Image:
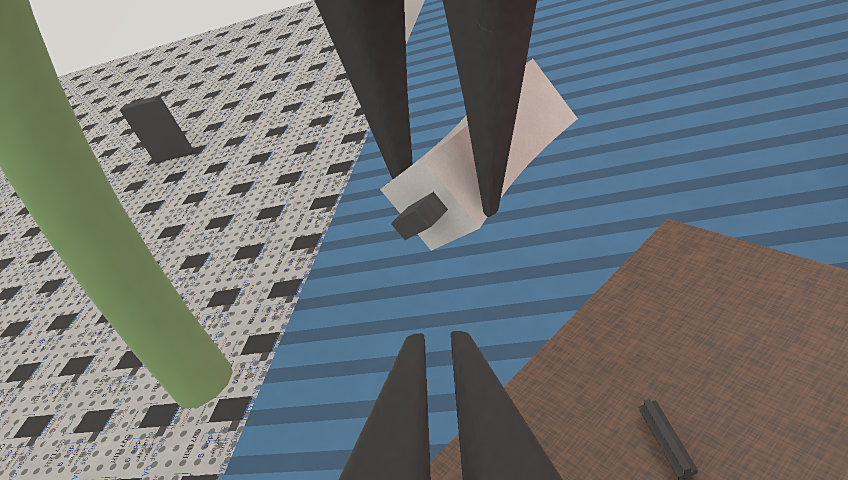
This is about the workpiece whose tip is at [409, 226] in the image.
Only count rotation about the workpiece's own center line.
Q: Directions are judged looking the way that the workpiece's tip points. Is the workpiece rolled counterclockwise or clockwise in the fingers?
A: Clockwise
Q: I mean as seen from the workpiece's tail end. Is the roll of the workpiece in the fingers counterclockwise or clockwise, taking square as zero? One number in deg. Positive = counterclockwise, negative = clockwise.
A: -27
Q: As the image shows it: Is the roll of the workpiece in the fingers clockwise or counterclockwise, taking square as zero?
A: Counterclockwise
